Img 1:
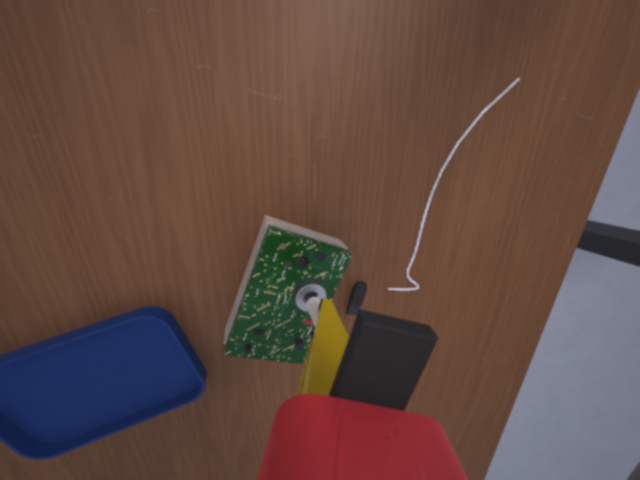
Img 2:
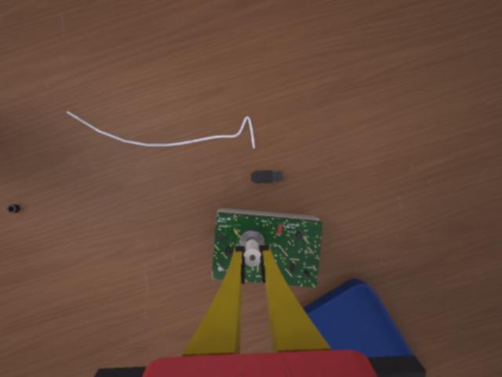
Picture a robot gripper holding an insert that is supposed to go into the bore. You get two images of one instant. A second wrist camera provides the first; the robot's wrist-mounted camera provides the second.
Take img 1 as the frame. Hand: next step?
It's lined up and straight, so slide it straight in.
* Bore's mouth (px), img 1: (311, 298)
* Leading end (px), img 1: (313, 303)
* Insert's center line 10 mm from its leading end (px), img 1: (316, 311)
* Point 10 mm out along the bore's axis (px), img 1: (314, 306)
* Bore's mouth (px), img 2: (251, 242)
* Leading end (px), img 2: (252, 244)
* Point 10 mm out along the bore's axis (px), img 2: (252, 246)
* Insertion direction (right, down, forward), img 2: [0.00, -0.03, 1.00]
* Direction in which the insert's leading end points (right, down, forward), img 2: [0.00, -0.03, 1.00]
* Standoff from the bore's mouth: 6 mm
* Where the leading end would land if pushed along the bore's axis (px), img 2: (251, 242)
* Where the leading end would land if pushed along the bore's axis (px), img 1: (311, 298)
